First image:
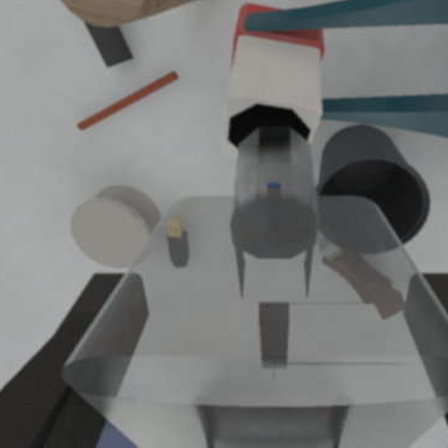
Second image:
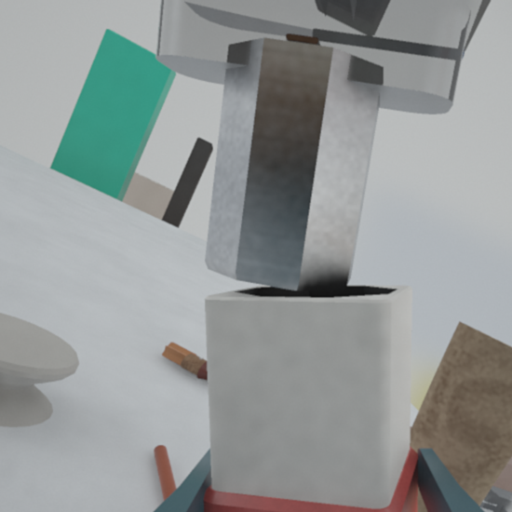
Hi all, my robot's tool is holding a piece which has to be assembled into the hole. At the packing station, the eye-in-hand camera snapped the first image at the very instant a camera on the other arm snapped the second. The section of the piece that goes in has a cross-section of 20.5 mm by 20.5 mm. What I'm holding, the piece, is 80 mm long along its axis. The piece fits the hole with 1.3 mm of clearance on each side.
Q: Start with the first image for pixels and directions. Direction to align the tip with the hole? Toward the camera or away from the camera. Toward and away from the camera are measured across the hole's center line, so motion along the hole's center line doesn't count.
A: Toward

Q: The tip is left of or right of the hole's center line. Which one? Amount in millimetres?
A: Right, 2.3 mm

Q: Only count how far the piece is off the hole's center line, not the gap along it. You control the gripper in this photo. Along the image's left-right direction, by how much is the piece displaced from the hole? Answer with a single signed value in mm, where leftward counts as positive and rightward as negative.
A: -2.3 mm

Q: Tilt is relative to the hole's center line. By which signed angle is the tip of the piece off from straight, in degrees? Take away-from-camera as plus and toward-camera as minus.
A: +10°

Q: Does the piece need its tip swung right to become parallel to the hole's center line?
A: Yes

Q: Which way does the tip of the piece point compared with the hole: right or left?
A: Left
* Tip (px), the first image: (274, 153)
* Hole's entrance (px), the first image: (268, 135)
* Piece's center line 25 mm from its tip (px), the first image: (274, 218)
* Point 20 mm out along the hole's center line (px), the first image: (263, 192)
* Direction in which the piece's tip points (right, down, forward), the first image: [0.00, -0.67, 0.74]
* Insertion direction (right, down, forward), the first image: [0.05, -0.78, 0.62]
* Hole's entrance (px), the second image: (317, 290)
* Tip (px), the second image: (279, 277)
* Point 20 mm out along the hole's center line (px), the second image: (316, 153)
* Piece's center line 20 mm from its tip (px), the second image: (299, 137)
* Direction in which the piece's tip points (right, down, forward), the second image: [-0.15, 0.96, 0.22]
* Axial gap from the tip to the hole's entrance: 2.1 mm
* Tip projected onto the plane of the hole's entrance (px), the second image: (279, 291)
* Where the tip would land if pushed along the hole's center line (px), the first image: (275, 147)

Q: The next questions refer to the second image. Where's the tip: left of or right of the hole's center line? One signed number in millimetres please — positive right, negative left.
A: -5.6

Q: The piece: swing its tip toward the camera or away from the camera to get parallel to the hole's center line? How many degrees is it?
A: Toward, 4°

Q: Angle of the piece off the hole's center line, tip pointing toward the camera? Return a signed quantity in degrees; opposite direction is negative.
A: -4
